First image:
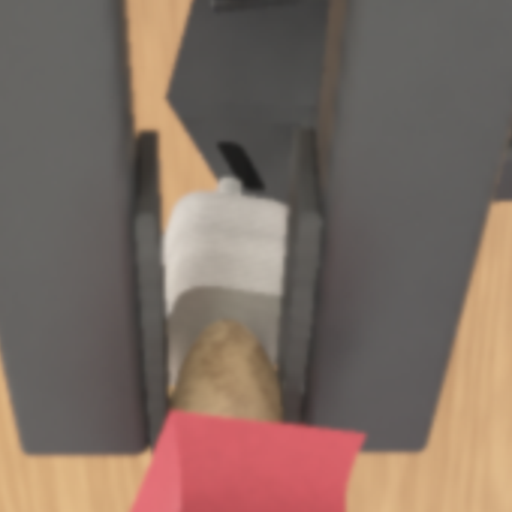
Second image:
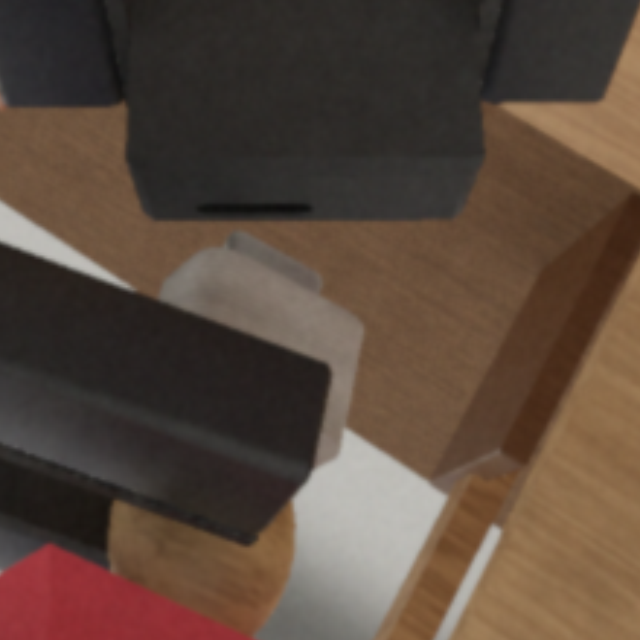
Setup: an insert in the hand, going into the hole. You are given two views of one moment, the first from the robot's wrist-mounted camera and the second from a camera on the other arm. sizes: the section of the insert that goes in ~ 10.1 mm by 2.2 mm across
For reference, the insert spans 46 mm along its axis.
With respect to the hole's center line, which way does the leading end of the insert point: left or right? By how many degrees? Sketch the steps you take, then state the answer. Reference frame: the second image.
Leading end at (275, 256)
30 mm back along its center line: (191, 582)
If it were straight, that would be at (278, 618)
The difference has a component of 85.0 px left
At about 12.77 px/mm, that's 85.0 / 12.77 = 6.7 mm
Its back end leans asin(6.7 / 30) = 13° that way, so its leading end points right
Answer: Right, 13°
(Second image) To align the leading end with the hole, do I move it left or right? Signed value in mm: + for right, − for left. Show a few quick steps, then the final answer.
Leading end at (275, 256), hole at (254, 208)
Gap along the axis ≈ 3.9 mm
Pushed straight in, it lands at (275, 215)
Its miss has a component of 21.0 px right
Scale that way ≈ 10.87 px/mm
Offset = 21.0 / 10.87 = 1.9 mm
Answer: -1.9
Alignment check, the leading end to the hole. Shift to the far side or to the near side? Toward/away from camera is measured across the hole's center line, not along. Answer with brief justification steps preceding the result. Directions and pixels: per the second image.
The second image: leading end at (275, 256), hole at (254, 208)
The first image: leading end at (219, 208), hole at (241, 167)
Let g be the gap along the axis, d the offset away from the second image's camera, and s the offset to the right in the second image
s ≈ 1.9 mm
In the second image it looks 4.4 mm out along the axis: 0.95 g + 0.3 d = 4.4
In the first image it looks -1.2 mm across the axis (right is positive): -0.93 d + 0.38 s = -1.2
Solving: g = 4.0 mm, d = 2.1 mm
Answer: Near side
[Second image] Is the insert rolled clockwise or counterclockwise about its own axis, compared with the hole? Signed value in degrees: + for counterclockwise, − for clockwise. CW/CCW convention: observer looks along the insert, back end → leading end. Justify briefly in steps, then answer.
Across its leading end, its midline runs from (232, 233) to (317, 280)
Matched to the hole, that would run from (225, 246) to (326, 267)
So it's rolled about 30° clockwise
Answer: -30
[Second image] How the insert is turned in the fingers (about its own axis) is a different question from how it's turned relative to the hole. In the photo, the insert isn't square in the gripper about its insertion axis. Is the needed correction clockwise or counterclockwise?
Counterclockwise
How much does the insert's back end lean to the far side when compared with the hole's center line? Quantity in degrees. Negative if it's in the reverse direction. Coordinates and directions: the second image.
-19
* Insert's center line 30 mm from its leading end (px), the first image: (224, 458)
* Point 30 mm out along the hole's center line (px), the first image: (171, 445)
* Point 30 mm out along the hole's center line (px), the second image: (254, 564)
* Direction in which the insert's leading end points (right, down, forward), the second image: [0.24, -0.70, 0.68]
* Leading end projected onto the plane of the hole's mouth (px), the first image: (227, 174)
